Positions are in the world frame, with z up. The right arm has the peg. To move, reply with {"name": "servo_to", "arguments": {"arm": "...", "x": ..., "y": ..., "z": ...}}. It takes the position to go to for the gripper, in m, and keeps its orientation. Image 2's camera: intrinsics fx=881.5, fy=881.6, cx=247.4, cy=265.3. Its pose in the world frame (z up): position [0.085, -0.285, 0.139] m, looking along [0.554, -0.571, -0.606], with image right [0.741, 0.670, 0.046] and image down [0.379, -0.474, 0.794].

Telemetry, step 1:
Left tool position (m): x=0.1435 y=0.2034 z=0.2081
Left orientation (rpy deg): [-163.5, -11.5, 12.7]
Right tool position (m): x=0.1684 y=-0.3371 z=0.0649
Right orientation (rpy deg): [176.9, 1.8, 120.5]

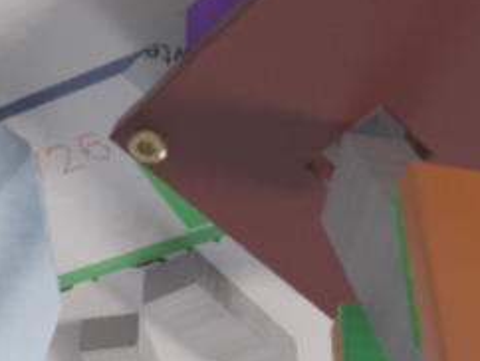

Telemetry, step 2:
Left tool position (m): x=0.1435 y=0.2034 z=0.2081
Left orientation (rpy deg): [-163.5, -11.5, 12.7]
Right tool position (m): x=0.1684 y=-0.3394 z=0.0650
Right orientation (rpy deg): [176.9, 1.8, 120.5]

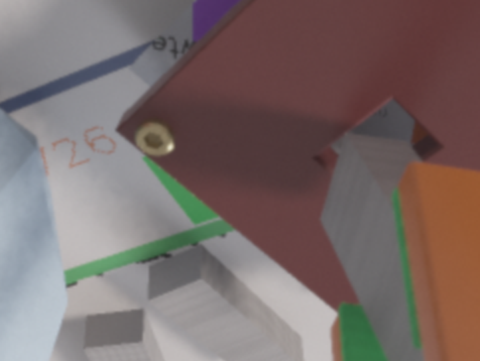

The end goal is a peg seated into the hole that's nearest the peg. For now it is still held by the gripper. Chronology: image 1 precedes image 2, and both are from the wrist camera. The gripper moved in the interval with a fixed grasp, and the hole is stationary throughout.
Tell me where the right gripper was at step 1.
x=0.1684 y=-0.3371 z=0.0649
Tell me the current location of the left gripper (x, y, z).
x=0.1435 y=0.2034 z=0.2081
